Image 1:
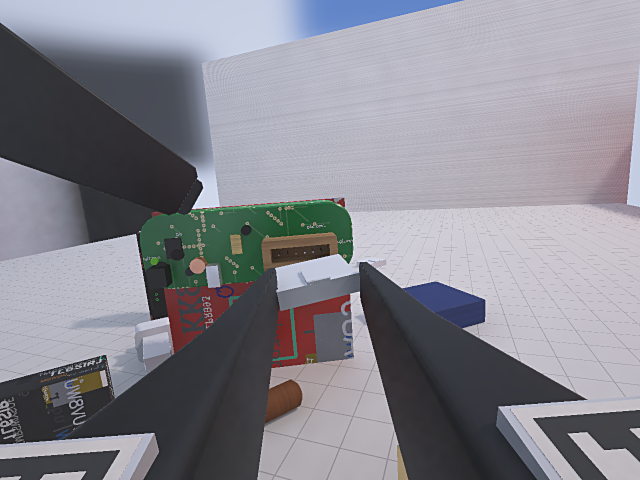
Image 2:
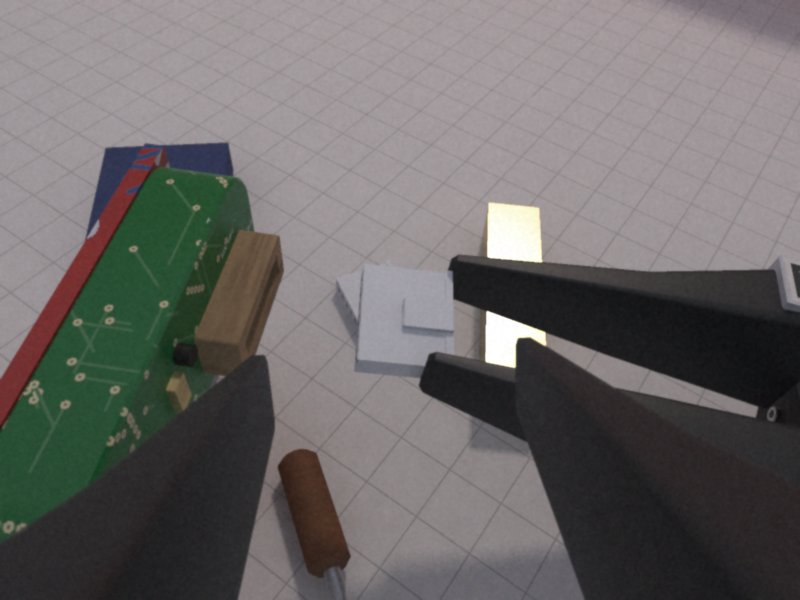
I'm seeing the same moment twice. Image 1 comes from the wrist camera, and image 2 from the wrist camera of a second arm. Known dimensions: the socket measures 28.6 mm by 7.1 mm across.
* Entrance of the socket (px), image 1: (300, 253)
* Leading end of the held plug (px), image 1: (307, 268)
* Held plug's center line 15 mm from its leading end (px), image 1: (315, 282)
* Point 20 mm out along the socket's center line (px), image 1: (302, 263)
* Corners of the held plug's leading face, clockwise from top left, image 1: (271, 268), (338, 253), (340, 268), (275, 283)
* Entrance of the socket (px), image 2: (263, 304)
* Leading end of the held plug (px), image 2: (359, 316)
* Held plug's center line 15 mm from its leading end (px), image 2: (417, 322)
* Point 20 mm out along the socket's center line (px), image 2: (341, 316)
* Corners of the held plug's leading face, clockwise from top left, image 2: (363, 263), (356, 359), (354, 371), (360, 278)
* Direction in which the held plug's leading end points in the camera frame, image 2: [-0.99, -0.11, -0.12]
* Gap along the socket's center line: 24.2 mm
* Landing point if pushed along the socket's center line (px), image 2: (265, 302)
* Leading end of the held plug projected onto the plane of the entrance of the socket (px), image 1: (304, 255)
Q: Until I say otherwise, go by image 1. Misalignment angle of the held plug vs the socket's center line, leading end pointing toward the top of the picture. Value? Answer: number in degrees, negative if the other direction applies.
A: 6
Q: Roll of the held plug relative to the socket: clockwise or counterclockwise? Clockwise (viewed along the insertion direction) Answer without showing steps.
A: Counterclockwise
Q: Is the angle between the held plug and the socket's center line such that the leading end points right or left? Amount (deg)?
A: 8 degrees left
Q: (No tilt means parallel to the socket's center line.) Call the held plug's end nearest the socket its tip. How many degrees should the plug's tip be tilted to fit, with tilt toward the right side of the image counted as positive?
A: 8°
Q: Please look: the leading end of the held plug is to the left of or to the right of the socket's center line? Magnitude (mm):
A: 1.8 mm right
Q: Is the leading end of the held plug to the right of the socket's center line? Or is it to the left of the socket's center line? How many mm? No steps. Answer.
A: 1.8 mm right
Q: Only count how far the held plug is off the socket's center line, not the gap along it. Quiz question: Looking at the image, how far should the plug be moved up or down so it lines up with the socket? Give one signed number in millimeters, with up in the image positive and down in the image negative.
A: +1.1 mm
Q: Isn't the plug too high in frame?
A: No
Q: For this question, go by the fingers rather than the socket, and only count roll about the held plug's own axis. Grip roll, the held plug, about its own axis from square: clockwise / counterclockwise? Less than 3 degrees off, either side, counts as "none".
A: Counterclockwise
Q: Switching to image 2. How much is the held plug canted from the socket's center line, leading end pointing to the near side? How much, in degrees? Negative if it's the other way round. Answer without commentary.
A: 10
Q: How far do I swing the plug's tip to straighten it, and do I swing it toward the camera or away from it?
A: 10°, away from the camera
